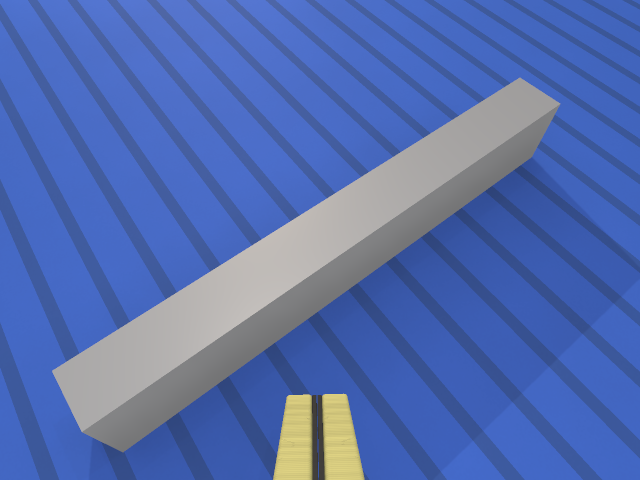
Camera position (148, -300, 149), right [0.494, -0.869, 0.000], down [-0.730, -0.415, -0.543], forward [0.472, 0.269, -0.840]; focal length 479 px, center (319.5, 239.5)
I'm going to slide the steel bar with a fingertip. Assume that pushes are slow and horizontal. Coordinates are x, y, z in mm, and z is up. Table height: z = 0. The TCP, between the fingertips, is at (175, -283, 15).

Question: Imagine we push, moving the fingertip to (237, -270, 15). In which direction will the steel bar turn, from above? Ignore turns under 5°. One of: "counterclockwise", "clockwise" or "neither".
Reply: neither

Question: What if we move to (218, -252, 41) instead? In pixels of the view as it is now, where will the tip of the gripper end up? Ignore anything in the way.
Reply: (298, 196)

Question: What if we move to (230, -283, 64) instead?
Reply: (430, 153)

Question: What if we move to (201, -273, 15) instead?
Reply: (330, 316)
